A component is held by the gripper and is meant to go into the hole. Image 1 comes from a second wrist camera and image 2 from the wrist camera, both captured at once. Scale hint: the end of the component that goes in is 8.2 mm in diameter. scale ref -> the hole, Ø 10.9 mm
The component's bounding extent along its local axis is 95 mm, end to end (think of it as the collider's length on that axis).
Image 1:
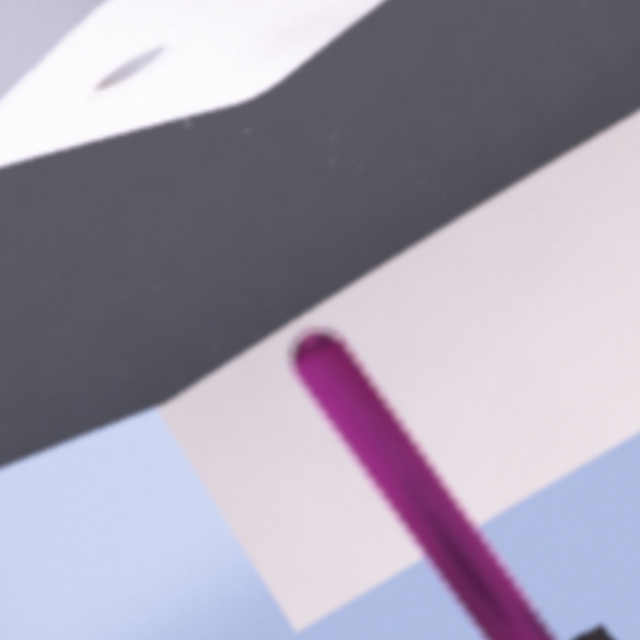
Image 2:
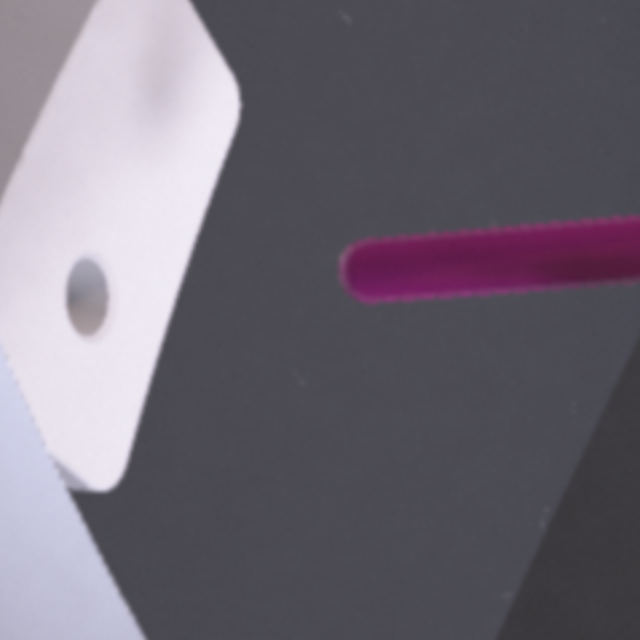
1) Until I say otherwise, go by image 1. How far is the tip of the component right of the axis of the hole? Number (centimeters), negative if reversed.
0.12

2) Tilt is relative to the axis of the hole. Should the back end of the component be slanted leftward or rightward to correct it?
It should be slanted leftward.

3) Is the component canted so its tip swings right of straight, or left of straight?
Left

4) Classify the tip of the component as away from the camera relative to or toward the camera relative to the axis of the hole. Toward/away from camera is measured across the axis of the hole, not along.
Away
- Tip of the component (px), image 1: (301, 332)
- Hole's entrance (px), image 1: (131, 73)
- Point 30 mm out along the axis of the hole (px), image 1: (254, 274)
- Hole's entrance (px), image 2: (92, 297)
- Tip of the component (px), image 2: (342, 272)
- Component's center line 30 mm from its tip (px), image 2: (553, 256)
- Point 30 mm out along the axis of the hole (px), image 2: (268, 298)
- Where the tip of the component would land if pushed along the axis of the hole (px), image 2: (112, 273)
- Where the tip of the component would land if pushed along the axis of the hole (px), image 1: (146, 78)
